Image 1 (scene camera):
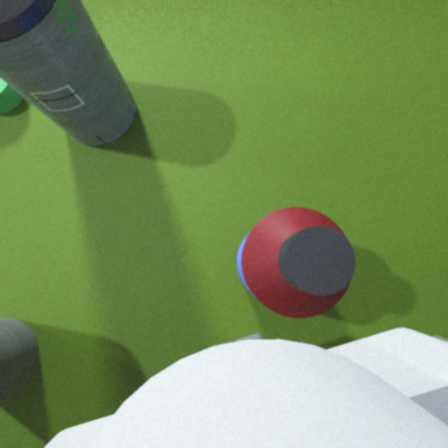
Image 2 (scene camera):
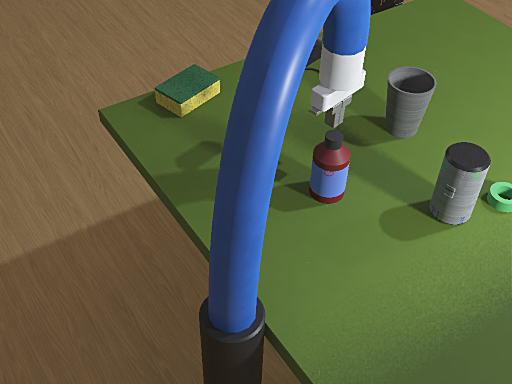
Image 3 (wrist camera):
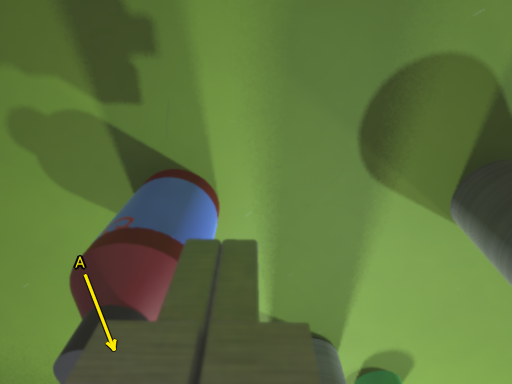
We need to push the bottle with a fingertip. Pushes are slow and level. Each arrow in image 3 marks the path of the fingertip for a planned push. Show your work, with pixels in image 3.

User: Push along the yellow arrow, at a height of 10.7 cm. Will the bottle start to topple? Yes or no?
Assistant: Center of mass: (158, 248)
Path: (85, 275) to (113, 349)
The push is 10.7 cm up, and the edge of the base is 2.9 cm past the center of mass.
Tipping takes table friction over about 0.3, and most tables have more.
Answer: Yes
